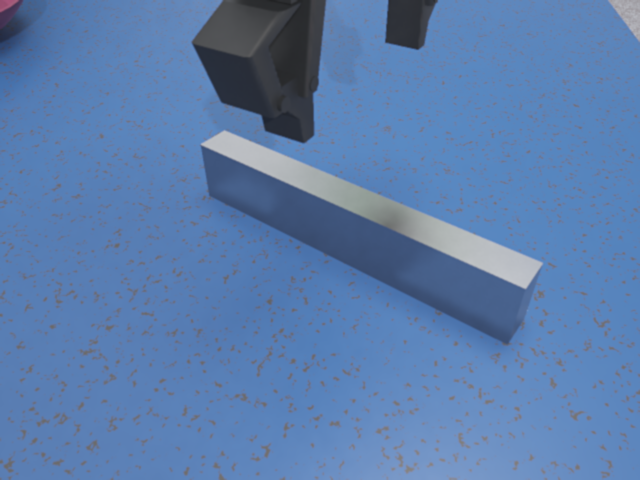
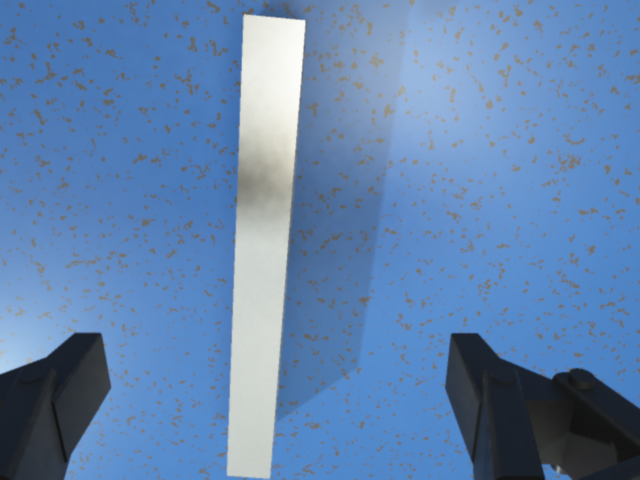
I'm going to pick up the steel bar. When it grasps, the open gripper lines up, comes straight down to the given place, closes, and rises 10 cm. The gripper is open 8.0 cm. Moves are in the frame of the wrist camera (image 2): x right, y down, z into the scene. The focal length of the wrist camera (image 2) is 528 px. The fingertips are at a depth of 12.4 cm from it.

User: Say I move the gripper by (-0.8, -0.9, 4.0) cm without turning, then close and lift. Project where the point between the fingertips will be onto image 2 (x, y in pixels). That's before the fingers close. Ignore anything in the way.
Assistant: (262, 304)

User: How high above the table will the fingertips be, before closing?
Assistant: 3.4 cm

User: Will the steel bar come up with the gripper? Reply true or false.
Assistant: false
